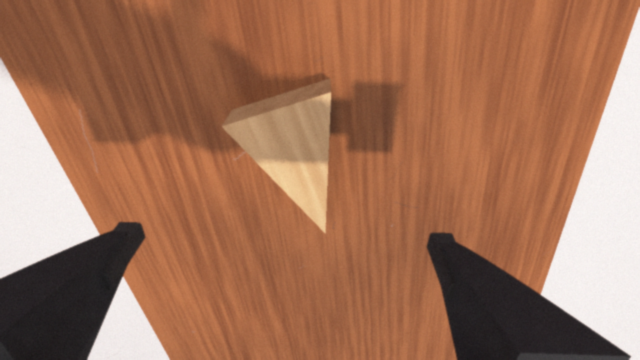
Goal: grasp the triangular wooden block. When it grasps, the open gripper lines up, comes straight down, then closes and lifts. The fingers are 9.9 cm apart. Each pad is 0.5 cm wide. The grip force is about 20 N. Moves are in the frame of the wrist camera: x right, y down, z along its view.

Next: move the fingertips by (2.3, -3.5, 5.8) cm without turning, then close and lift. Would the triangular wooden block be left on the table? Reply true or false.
false

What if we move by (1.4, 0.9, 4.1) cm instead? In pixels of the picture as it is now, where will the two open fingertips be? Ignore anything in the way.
(218, 236) and (431, 243)

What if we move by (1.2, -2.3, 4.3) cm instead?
(216, 168) and (426, 176)
